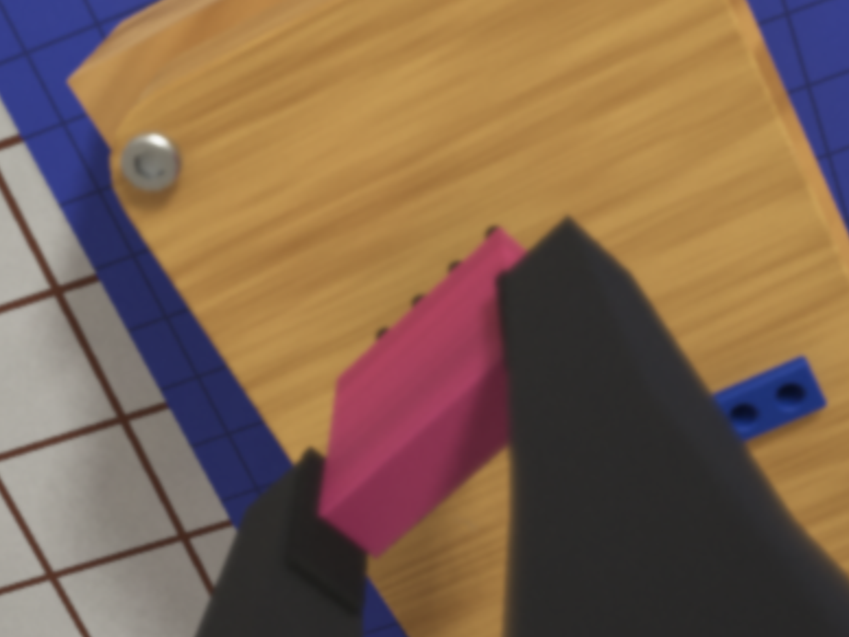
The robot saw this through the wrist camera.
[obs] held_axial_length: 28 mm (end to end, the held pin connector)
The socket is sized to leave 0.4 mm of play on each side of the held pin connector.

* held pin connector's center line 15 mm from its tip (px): (441, 365)
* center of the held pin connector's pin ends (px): (439, 286)
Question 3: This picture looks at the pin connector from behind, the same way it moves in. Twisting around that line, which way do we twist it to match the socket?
Clockwise.
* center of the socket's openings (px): (720, 427)
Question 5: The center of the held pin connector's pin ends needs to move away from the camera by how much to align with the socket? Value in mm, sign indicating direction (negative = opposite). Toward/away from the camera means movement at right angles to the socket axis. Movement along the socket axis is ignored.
+23
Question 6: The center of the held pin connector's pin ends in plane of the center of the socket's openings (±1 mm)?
yes
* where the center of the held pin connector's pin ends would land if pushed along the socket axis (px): (439, 285)
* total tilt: 0°
